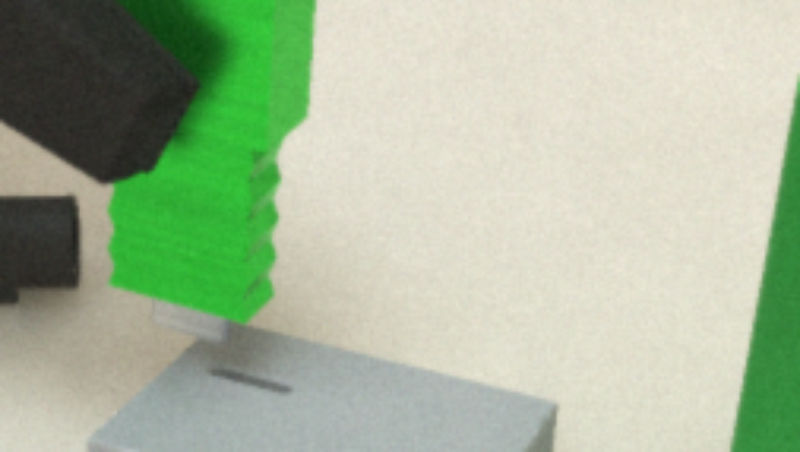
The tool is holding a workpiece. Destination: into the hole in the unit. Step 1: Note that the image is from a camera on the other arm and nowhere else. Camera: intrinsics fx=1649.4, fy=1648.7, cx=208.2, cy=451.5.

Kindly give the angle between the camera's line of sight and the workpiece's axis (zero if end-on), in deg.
59°
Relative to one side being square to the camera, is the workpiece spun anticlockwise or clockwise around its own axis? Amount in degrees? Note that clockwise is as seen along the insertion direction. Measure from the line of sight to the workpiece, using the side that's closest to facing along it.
clockwise, 27°
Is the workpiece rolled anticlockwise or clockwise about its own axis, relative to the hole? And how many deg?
anticlockwise, 2°
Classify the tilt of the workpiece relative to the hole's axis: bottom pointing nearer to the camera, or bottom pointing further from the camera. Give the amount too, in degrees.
further, 2°
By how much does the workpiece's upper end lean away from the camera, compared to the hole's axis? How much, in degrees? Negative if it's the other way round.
-2
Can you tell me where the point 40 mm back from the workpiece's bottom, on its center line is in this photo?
(197, 69)
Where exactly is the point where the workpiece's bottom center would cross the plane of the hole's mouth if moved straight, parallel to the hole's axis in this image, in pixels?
(190, 357)
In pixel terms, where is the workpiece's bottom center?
(190, 331)
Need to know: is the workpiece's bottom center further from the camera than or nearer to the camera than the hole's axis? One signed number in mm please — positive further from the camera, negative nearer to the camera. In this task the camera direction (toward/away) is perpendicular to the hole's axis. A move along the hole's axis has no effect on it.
6.2
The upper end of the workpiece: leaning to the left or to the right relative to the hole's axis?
right
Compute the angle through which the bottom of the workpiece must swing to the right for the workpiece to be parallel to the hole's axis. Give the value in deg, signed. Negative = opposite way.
3
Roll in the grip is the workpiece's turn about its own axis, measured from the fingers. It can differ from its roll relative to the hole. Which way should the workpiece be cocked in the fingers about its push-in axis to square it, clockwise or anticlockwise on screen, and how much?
clockwise, 10°
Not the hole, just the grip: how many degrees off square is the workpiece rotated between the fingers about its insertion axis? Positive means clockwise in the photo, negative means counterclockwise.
-10°
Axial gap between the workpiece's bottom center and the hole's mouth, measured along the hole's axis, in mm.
4.2 mm
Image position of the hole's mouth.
(250, 377)
